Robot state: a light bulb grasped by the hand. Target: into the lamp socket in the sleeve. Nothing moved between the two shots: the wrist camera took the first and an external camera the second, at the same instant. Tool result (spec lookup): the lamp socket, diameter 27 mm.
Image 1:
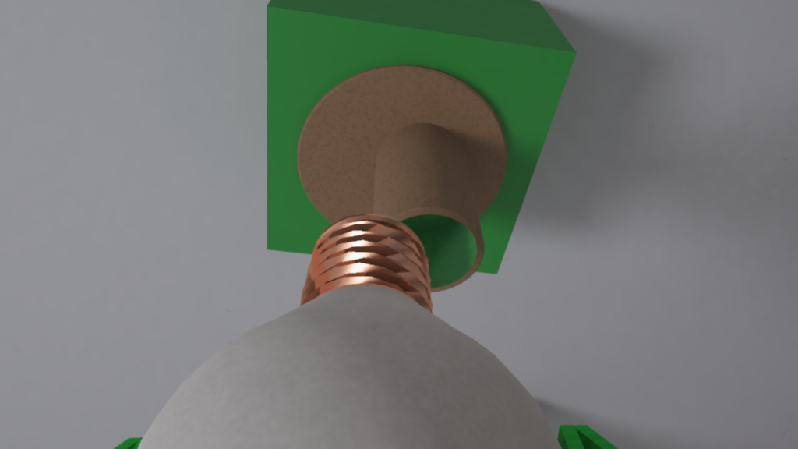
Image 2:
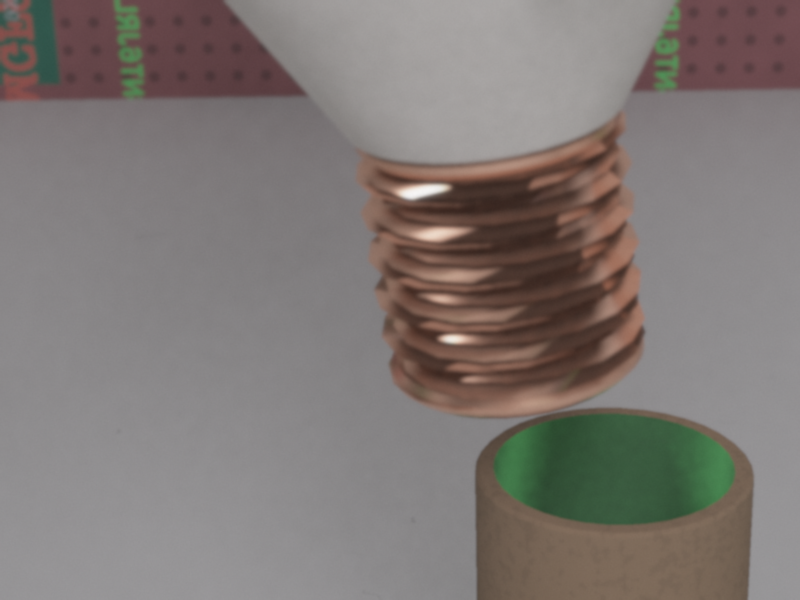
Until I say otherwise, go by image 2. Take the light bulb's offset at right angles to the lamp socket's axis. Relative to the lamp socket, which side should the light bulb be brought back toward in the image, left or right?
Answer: Right
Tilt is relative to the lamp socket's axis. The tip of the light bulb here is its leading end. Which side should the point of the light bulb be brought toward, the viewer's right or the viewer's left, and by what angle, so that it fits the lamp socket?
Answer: The viewer's left, 6.5°
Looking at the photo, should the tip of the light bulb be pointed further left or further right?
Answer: It should be pointed further left.
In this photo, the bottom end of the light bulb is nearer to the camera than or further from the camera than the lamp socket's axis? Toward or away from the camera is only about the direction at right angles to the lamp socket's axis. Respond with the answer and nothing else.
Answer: Nearer
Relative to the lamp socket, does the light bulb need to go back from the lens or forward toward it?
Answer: Back from the lens, 20.3 mm.
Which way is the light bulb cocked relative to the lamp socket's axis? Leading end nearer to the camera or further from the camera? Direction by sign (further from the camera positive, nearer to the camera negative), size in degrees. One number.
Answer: 2.7
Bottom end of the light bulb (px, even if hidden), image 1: [369, 260]
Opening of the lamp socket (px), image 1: [427, 253]
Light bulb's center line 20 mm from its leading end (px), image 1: [366, 320]
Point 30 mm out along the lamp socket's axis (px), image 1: [434, 339]
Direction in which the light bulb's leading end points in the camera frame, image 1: [-0.01, -0.52, 0.86]
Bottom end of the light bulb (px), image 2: [518, 360]
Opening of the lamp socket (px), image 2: [613, 466]
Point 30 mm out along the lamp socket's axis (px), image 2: [618, 214]
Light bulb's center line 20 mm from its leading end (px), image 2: [493, 171]
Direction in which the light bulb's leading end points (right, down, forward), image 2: [0.14, 0.90, 0.41]
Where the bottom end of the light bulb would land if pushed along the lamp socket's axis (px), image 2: [518, 555]
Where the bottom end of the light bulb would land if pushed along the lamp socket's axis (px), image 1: [372, 202]
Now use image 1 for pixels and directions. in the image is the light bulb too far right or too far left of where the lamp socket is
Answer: too far left
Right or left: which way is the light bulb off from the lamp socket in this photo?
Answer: It's off to the left.
